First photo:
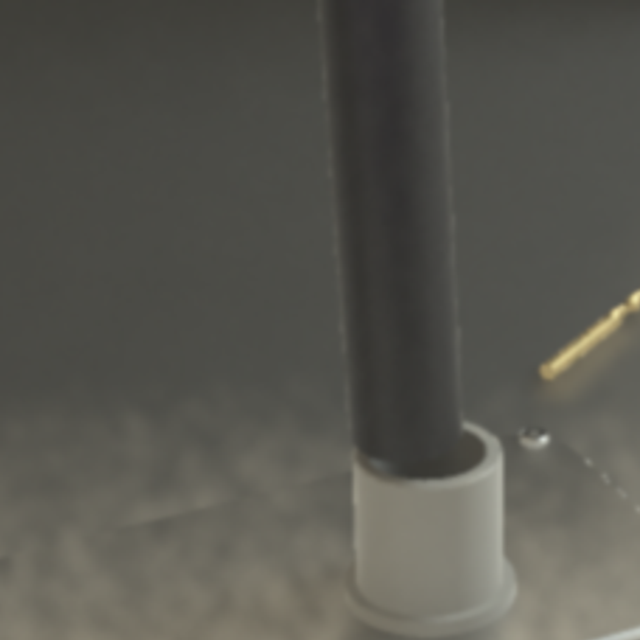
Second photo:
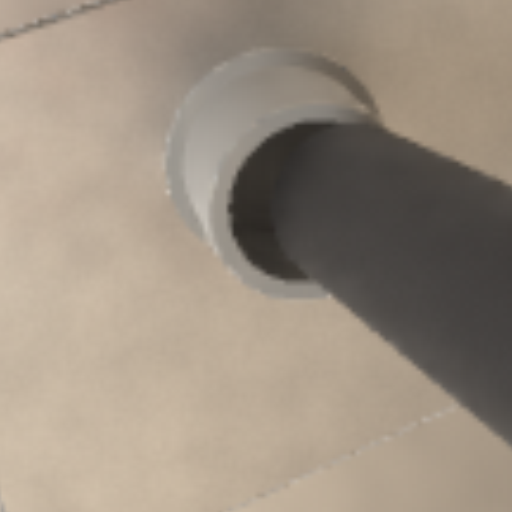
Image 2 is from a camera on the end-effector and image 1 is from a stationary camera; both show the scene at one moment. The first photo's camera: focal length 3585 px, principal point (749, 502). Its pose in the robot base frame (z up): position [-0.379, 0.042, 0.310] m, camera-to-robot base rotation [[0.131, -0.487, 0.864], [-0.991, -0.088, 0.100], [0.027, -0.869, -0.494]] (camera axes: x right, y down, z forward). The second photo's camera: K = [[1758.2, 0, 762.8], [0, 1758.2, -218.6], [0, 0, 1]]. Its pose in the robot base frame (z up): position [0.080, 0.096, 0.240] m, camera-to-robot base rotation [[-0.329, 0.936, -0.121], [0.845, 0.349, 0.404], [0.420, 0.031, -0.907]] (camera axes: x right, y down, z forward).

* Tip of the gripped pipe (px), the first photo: (406, 431)
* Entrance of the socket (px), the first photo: (427, 451)
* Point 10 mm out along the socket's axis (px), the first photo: (426, 396)
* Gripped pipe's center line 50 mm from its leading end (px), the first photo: (389, 159)
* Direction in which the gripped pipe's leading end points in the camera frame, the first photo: [0.00, 0.82, 0.57]
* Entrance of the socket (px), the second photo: (312, 201)
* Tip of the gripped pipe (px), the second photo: (349, 201)
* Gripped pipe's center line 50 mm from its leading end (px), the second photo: (485, 286)
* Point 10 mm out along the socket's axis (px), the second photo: (329, 223)
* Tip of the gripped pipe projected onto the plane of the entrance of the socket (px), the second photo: (342, 192)
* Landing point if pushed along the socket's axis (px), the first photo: (406, 455)

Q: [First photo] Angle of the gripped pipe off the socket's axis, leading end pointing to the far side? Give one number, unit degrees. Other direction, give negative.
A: +5

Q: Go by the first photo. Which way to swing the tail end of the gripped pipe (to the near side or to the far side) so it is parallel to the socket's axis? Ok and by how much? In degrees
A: Far side, 5°

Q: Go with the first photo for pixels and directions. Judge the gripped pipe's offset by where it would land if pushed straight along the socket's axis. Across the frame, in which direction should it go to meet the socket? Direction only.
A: right

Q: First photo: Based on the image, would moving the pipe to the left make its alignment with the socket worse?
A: Yes

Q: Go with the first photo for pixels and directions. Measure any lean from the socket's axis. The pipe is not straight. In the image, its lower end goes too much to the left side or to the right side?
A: right

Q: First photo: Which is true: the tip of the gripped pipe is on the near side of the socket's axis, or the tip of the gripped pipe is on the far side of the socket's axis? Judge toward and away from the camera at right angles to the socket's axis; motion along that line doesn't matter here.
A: Near side

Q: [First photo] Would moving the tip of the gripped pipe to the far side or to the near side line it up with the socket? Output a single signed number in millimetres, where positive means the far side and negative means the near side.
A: +1.2

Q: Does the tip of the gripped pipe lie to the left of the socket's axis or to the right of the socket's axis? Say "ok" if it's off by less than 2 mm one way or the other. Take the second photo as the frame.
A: Right

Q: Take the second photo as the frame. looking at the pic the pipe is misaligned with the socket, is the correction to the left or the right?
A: to the left
